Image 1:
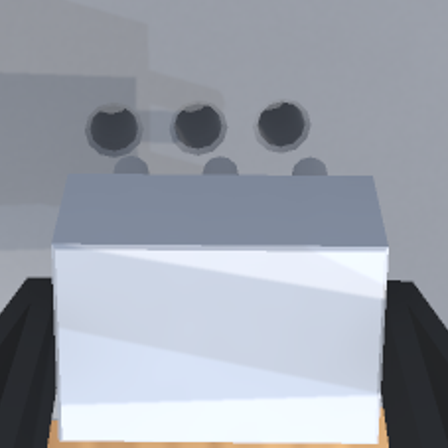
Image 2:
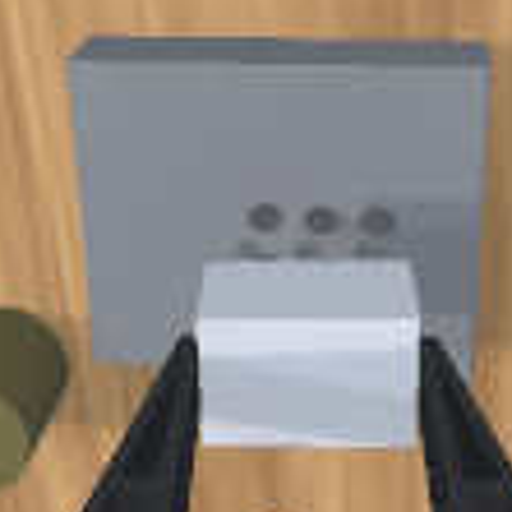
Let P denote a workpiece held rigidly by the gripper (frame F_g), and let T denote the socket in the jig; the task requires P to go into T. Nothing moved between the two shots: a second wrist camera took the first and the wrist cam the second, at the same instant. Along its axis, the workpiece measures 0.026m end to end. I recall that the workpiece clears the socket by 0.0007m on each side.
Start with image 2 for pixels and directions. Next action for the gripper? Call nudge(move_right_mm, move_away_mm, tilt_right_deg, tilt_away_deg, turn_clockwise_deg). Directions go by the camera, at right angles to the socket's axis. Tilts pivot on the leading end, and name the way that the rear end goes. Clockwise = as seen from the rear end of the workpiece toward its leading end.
nudge(1.3, 0.5, -5, 1, 0)
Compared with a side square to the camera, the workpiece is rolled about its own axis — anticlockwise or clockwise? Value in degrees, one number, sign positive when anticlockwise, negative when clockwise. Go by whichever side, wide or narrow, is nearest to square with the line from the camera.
0
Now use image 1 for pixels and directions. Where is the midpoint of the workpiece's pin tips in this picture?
(220, 213)
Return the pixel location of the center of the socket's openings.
(198, 167)
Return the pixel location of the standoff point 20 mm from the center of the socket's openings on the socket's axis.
(216, 253)
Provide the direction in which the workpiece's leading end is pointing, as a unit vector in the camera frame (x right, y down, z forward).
[0.01, -0.40, 0.92]
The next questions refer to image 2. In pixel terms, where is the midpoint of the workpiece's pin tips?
(307, 277)
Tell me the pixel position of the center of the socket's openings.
(322, 247)
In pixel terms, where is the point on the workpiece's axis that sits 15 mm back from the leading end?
(307, 337)
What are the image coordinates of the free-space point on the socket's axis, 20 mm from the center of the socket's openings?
(310, 321)
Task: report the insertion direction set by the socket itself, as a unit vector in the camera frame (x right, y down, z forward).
[0.14, -0.37, 0.92]
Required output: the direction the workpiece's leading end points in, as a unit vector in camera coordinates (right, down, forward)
[0.05, -0.36, 0.93]
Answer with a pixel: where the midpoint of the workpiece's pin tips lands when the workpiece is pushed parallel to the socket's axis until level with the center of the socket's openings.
(313, 243)
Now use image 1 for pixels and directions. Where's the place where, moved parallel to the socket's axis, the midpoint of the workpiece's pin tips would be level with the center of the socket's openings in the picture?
(210, 173)
